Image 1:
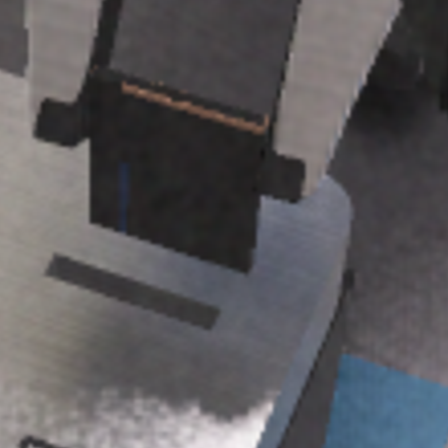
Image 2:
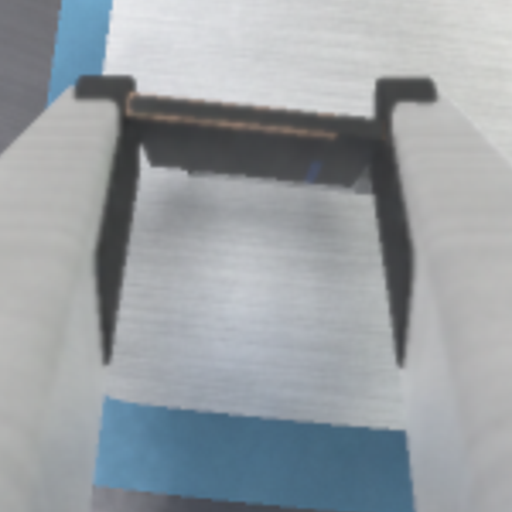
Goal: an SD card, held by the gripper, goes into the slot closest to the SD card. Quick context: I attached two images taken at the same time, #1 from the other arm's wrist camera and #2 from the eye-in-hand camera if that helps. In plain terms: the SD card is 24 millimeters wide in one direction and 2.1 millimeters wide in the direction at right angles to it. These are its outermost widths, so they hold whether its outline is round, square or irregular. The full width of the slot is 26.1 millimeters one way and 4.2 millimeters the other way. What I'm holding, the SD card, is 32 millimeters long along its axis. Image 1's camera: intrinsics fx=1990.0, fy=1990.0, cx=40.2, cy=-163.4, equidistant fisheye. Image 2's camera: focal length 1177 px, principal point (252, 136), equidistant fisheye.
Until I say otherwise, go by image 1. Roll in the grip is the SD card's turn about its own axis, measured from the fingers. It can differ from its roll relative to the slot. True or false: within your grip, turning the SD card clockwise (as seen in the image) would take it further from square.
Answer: True
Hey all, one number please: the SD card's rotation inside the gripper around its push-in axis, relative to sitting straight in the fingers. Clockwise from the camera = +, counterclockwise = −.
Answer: 6°
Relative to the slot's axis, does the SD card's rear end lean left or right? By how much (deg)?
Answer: 0°
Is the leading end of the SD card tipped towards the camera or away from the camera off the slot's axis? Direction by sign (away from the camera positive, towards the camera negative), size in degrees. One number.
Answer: 0
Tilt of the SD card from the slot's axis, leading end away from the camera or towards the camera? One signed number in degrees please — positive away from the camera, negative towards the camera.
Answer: 0
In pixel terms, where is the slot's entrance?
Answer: (132, 291)
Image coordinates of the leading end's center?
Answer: (171, 244)
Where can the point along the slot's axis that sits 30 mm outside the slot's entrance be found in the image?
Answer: (135, 162)
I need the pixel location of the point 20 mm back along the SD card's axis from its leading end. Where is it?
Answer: (175, 154)
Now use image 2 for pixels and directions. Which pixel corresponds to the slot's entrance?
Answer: (289, 170)
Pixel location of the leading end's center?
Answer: (251, 168)
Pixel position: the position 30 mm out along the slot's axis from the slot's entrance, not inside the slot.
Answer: (302, 127)
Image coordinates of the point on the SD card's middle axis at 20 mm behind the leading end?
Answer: (254, 139)
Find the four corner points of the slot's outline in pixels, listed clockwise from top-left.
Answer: (190, 143), (391, 164), (388, 197), (186, 176)
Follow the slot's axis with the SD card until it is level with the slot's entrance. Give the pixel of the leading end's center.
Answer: (250, 182)
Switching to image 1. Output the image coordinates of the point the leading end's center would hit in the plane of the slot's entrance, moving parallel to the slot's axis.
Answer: (168, 291)
